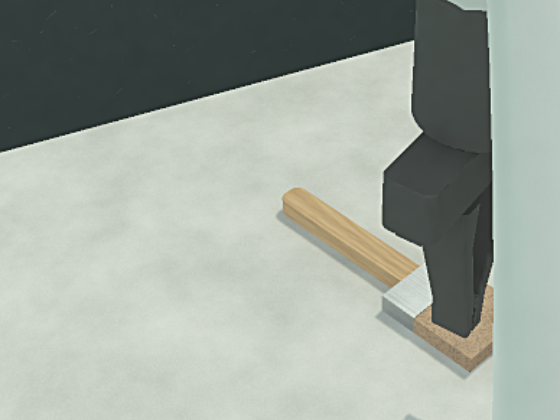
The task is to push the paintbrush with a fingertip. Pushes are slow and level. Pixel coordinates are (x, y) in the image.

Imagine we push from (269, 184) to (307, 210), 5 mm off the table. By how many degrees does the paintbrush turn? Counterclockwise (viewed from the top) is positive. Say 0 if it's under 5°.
0
